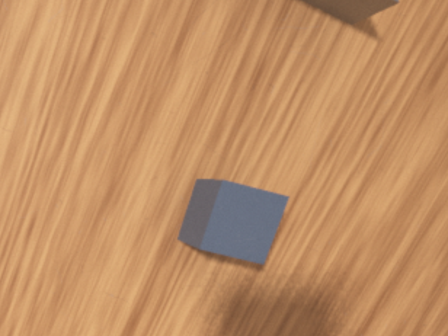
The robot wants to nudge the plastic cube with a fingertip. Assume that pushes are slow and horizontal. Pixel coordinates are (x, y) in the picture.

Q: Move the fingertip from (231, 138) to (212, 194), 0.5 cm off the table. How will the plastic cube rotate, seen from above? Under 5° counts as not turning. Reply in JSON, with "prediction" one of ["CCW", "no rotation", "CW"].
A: {"prediction": "CCW"}
